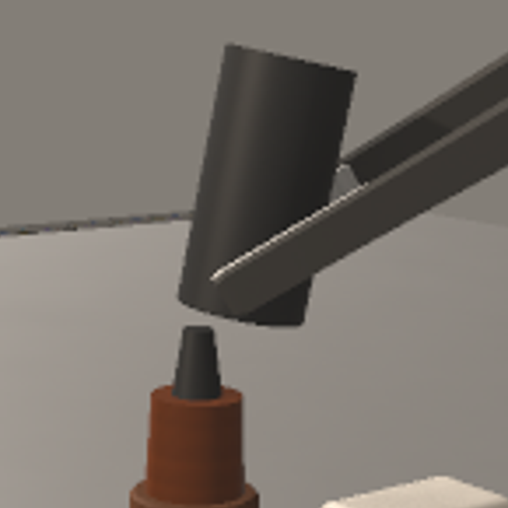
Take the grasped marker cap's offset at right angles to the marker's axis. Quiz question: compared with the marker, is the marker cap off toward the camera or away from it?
Toward it
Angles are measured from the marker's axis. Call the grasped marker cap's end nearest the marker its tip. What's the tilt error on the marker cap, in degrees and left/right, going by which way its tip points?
10° left
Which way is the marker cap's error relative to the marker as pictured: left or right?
Right
